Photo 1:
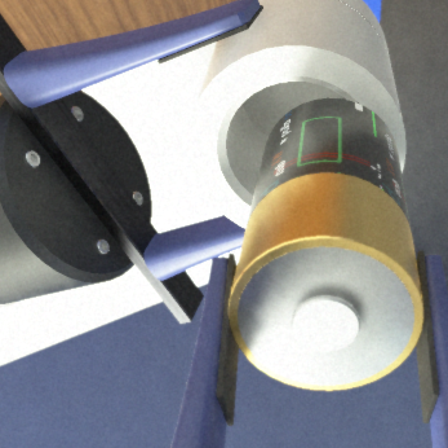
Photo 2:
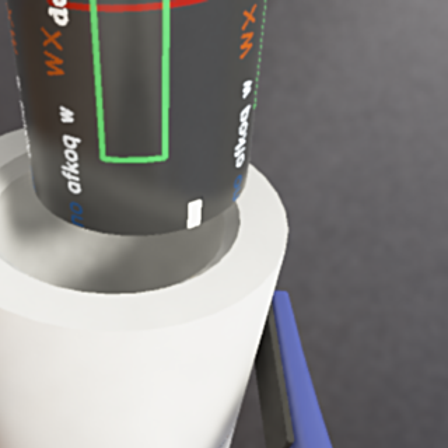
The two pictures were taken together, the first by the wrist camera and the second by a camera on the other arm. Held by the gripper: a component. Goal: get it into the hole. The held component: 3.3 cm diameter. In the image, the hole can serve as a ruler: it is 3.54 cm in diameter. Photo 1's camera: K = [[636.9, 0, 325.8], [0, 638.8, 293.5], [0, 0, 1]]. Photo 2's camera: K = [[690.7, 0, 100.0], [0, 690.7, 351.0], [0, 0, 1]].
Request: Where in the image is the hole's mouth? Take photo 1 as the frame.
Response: (297, 154)

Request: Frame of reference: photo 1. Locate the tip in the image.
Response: (331, 163)

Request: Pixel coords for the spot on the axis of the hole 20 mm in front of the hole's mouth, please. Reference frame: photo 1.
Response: (295, 200)

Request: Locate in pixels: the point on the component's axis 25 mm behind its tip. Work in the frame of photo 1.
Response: (329, 214)

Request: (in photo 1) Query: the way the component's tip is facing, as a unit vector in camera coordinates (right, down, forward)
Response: [0.02, -0.60, 0.80]

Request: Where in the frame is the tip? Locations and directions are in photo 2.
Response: (139, 173)

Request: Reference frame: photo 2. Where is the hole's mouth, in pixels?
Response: (108, 206)

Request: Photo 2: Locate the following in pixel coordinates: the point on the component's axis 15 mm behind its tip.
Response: (137, 78)

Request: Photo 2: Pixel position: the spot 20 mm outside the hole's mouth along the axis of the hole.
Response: (114, 75)

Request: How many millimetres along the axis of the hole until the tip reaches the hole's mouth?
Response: 1 mm

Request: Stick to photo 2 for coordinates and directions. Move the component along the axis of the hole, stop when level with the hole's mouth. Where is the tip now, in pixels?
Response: (138, 181)

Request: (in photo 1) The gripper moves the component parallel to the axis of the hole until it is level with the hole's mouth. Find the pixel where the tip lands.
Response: (330, 160)

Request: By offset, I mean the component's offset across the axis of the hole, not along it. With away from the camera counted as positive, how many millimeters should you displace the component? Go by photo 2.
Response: -7 mm

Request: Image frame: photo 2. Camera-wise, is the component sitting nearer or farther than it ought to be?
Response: farther

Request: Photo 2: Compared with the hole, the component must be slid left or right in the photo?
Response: Left

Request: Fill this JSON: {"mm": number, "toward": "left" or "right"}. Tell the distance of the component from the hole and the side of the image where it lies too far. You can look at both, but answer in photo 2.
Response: {"mm": 4, "toward": "right"}

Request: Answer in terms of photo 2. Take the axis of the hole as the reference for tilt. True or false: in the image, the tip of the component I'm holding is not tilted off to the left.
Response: True
